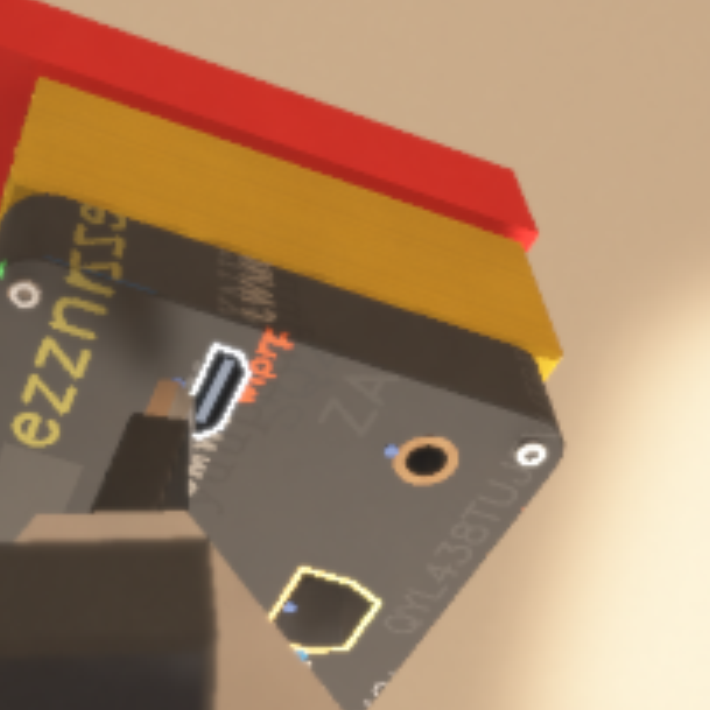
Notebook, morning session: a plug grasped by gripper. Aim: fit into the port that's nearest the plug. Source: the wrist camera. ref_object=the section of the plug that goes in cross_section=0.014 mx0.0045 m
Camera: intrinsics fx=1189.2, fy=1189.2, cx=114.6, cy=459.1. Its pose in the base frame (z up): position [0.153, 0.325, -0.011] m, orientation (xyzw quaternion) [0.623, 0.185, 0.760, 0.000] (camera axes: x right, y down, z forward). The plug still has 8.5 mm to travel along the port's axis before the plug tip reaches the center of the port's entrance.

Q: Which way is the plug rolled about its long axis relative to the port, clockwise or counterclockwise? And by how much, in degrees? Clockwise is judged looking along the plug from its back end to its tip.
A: 20 degrees counterclockwise
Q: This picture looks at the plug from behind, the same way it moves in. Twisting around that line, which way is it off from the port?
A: Counterclockwise.
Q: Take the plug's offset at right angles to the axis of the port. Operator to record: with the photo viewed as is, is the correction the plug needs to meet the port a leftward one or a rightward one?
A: Rightward
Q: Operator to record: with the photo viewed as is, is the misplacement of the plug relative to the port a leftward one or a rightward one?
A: Leftward
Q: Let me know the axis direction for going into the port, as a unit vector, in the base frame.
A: [0.55, 0.83, 0.00]
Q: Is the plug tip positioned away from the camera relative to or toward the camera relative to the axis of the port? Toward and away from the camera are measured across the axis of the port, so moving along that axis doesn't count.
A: Toward
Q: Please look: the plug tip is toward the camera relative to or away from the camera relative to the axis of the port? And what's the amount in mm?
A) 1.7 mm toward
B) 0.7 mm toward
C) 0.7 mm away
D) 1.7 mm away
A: A
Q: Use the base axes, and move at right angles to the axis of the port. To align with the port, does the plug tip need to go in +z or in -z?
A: +z
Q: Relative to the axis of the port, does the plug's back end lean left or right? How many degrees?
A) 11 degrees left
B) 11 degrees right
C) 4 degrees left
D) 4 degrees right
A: A
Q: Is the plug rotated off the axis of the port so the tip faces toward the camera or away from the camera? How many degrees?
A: 1 degree away
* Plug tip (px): [177, 423]
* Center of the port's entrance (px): [214, 395]
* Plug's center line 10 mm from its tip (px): [159, 471]
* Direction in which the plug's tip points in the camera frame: [0.26, -0.62, 0.74]
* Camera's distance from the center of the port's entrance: 16.3 cm
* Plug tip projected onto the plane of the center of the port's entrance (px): [178, 384]
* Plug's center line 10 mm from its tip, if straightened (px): [174, 474]
